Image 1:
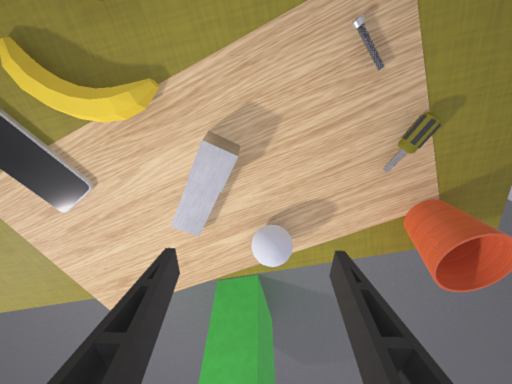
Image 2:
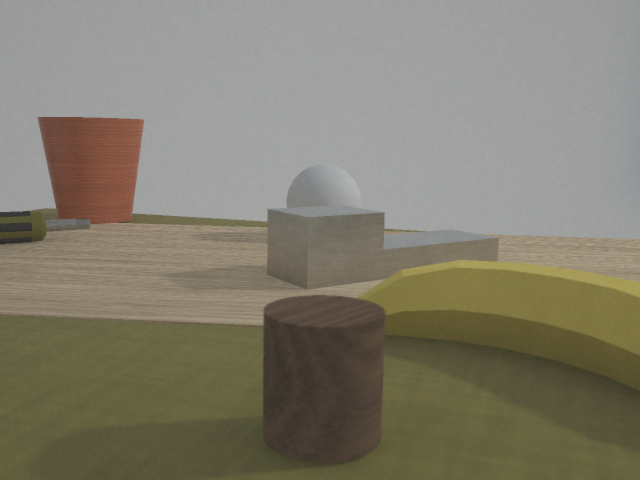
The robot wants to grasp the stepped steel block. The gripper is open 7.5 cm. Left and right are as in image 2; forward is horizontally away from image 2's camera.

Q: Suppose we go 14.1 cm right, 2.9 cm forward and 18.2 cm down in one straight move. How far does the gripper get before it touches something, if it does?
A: All the way
